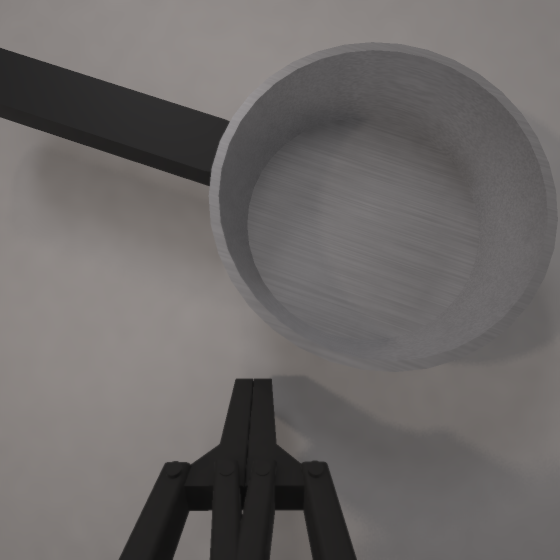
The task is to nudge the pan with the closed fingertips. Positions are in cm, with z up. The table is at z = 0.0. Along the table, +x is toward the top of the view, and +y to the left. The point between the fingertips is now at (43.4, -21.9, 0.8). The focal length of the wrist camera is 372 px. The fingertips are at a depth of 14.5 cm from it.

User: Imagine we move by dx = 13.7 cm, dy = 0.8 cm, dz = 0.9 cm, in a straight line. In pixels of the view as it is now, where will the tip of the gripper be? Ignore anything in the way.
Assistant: (237, 63)

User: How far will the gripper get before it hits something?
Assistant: About 2.8 cm
